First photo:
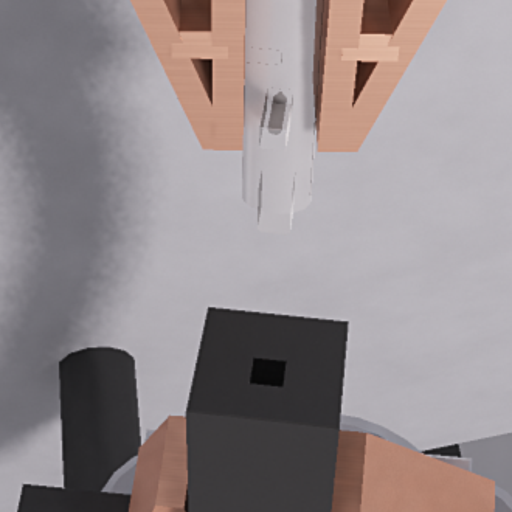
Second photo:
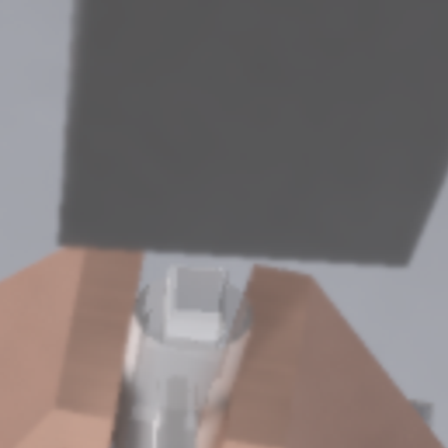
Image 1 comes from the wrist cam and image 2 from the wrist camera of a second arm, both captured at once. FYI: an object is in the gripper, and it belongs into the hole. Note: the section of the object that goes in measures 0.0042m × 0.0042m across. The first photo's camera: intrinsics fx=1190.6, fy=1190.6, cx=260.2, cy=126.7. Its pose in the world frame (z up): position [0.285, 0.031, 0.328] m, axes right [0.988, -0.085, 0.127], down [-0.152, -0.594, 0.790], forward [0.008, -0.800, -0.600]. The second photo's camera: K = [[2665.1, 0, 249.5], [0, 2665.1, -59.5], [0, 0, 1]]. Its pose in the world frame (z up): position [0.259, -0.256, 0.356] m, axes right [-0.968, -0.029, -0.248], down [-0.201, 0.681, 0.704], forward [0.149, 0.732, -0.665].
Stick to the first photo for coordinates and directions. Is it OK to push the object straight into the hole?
Yes. It's lined up and straight, so guide it straight in.

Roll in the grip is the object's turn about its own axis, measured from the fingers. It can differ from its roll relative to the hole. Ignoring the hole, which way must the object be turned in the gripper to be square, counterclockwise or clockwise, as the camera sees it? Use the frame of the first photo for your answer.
It must be turned counterclockwise in the gripper.

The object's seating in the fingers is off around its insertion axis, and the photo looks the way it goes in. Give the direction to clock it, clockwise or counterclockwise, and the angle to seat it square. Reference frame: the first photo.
counterclockwise, 7°

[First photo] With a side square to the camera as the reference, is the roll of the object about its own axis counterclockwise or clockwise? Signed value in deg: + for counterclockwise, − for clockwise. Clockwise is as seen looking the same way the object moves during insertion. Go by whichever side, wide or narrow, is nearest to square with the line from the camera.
-5
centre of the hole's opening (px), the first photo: (268, 372)
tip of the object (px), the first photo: (275, 225)
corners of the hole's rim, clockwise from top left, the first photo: (253, 357), (286, 361), (282, 386), (249, 383)
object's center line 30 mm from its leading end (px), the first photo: (282, 30)
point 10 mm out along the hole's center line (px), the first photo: (269, 324)
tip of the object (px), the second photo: (198, 290)
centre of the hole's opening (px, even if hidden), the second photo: (239, 132)
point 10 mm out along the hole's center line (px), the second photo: (224, 193)
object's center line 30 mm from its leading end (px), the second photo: (168, 415)
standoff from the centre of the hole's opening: 29 mm
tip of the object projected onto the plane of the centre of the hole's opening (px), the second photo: (236, 131)
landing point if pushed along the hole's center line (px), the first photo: (269, 371)

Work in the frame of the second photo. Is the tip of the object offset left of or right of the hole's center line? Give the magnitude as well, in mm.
0 mm
